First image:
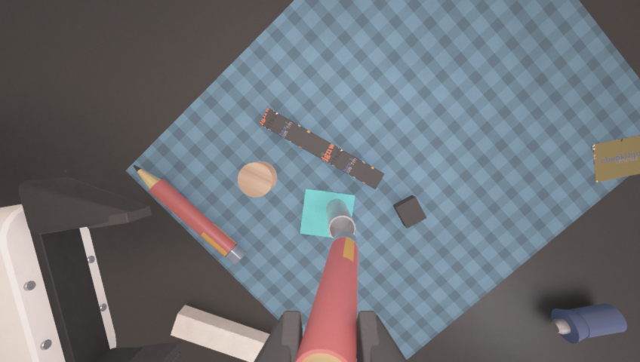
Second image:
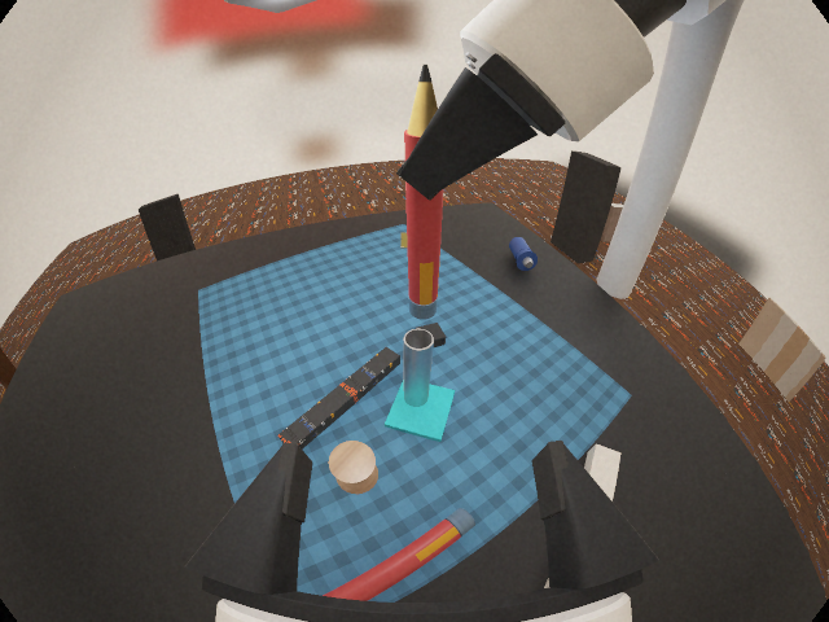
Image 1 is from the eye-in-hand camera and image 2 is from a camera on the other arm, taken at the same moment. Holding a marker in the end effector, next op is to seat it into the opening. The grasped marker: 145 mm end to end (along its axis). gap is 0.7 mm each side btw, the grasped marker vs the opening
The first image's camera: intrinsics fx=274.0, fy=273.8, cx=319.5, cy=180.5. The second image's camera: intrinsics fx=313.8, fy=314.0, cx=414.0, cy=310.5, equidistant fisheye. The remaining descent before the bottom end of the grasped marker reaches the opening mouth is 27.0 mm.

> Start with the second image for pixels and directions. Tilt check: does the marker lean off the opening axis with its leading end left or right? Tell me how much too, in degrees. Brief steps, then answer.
Leading end at [423, 310]
50 mm back along its center line: [423, 248]
If it were straight, that would be at [426, 241]
The difference has a component of 2.2 px left
At about 1.82 px/mm, that's 2.2 / 1.82 = 1.2 mm
Its tail end leans asin(1.2 / 50) = 1° that way, so its leading end points right
Final answer: 1° right

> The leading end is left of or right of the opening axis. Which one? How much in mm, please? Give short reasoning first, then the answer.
Leading end at [423, 310], opening at [418, 338]
Gap along the axis ≈ 27.0 mm
Pushed straight in, it lands at [421, 339]
Its miss has a component of 2.7 px right
Scale that way ≈ 1.41 px/mm
Offset = 2.7 / 1.41 = 1.9 mm
Final answer: 1.9 mm right

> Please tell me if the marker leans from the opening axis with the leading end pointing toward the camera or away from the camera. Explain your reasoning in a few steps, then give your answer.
If it were straight, the marker would be seen about 50° from end-on
It's seen about 42° from end-on
Its tail end leans 50 - 42 = 8° toward the camera, so its leading end points away from the camera
Final answer: away

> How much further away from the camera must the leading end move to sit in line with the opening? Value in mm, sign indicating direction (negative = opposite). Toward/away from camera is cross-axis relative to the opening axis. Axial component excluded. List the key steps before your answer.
The second image: leading end at [423, 310], opening at [418, 338]
The first image: leading end at [345, 243], opening at [342, 229]
Let g be the gap along the axis, d the offset away from the second image's camera, and s the offset to the right in the second image
s ≈ 1.9 mm
In the second image it looks 18.8 mm out along the axis: 0.7 g + 0.71 d = 18.8
In the first image it looks -0.4 mm across the axis (right is positive): 0.99 d - 0.15 s = -0.4
Solving: g = 27.0 mm, d = -0.1 mm
Final answer: 0.1

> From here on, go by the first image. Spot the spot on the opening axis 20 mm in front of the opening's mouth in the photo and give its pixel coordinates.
[344, 237]

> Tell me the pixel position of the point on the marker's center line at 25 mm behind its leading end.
[343, 257]

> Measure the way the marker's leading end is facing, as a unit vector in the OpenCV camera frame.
[0.14, -0.11, 0.98]

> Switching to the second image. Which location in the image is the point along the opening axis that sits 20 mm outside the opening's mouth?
[419, 317]

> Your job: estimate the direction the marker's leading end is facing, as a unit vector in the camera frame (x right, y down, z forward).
[0.01, 0.66, 0.75]

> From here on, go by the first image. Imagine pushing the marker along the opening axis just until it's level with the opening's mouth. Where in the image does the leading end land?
[342, 231]
